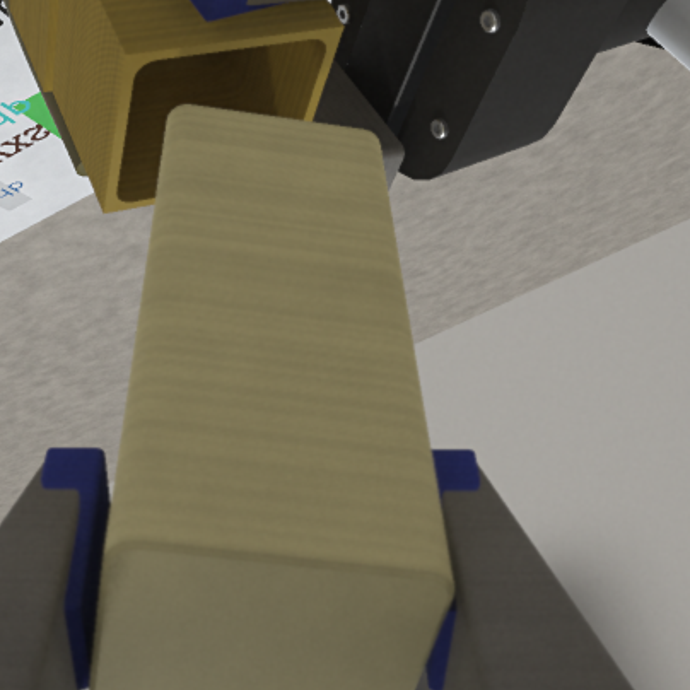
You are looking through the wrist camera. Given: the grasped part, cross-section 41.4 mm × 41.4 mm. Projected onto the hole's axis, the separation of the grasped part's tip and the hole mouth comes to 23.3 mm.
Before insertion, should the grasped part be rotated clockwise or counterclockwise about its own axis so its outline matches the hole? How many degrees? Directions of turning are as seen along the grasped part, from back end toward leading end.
1 deg counterclockwise
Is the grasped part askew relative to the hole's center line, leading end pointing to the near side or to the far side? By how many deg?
28 deg to the far side
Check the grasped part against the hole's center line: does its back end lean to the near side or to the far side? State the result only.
near side
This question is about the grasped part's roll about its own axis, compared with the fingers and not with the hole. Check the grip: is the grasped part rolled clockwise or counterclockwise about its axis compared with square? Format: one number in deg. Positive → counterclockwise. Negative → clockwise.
-9
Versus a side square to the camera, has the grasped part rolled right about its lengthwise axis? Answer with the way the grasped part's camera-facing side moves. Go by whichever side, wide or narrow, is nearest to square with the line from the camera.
yes
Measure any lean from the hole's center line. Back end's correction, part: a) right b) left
a
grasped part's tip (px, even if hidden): [260, 206]
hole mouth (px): [218, 124]
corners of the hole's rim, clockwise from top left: [136, 62], [331, 36], [285, 174], [114, 205]
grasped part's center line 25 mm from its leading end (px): [260, 279]
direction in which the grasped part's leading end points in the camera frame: [0.00, -0.61, 0.79]
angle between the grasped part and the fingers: 0 deg
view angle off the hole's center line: 53 deg
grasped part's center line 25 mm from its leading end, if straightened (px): [310, 305]
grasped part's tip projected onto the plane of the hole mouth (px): [218, 123]
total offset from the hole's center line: 0.2 mm
